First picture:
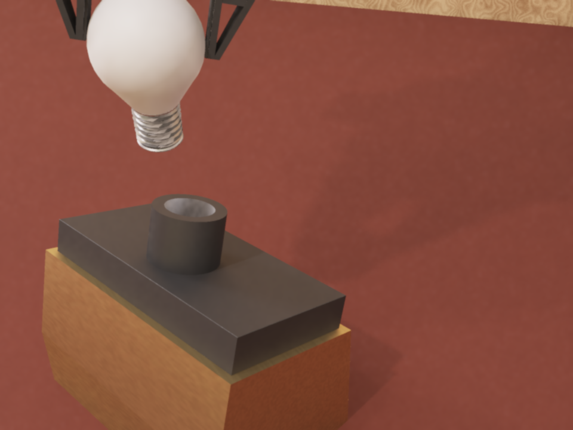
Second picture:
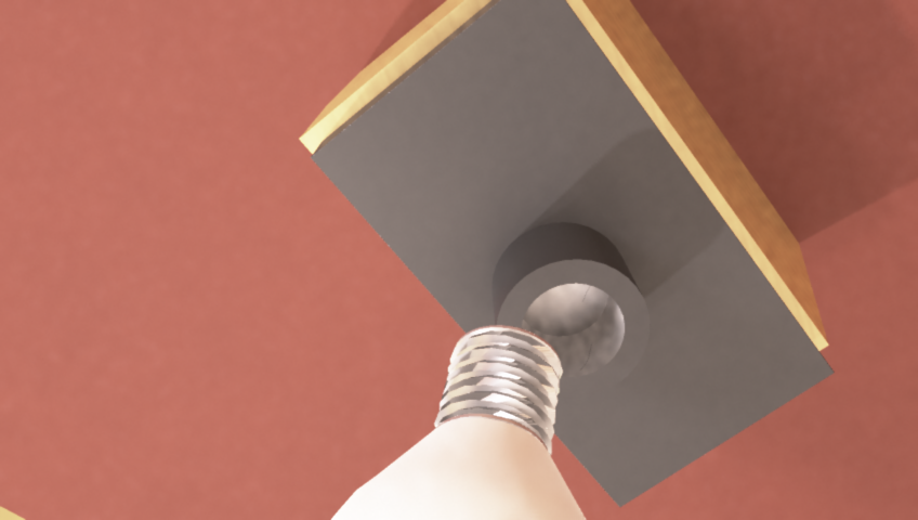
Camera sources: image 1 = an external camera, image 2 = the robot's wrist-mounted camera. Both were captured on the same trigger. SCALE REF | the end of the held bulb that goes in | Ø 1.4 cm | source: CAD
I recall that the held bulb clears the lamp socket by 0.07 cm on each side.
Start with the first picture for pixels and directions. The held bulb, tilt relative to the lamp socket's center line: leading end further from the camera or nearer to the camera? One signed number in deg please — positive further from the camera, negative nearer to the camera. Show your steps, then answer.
If it were straight, the held bulb would be seen about 75° from end-on
It's seen about 52° from end-on
Its rear end leans 75 - 52 = 23° nearer to the camera, so its leading end points further from the camera
Answer: 23
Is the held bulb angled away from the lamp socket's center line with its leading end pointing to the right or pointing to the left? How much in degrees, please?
10° right
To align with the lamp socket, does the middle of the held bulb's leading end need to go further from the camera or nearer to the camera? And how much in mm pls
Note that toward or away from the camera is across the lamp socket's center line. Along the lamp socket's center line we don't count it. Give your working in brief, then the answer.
The first picture: leading end at [160, 138], lamp socket at [189, 207]
The second picture: leading end at [507, 359], lamp socket at [572, 331]
Let g be the gap along the axis, d the offset away from the first picture's camera, and s the offset to the right in the first picture
s ≈ -11.0 mm
In the first picture it looks 19.1 mm out along the axis: 0.94 g + 0.35 d + 0.01 s = 19.1
In the second picture it looks 1.2 mm out along the axis: 0.45 g - 0.84 d + 0.29 s = 1.2
Solving: g = 18.7 mm, d = 4.8 mm
Answer: 4.8 mm nearer
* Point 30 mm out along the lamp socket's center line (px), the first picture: [201, 110]
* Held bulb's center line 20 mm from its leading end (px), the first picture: [152, 81]
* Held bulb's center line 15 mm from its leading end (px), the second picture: [487, 462]
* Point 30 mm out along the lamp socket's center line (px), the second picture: [606, 445]
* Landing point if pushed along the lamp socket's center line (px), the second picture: [500, 299]
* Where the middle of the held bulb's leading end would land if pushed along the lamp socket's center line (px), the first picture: [154, 197]
